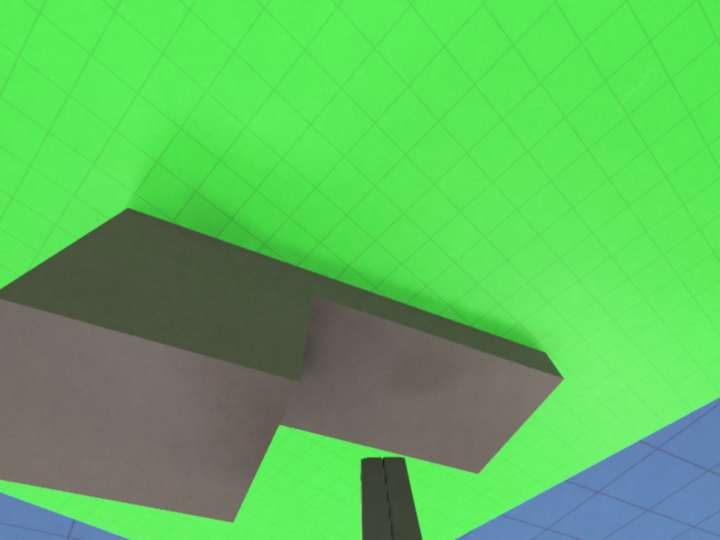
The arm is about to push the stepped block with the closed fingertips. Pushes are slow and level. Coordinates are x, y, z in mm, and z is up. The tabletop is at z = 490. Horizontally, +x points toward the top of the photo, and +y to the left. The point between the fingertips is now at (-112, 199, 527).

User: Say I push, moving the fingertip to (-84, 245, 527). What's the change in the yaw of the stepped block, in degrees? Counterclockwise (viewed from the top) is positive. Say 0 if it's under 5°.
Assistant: 0
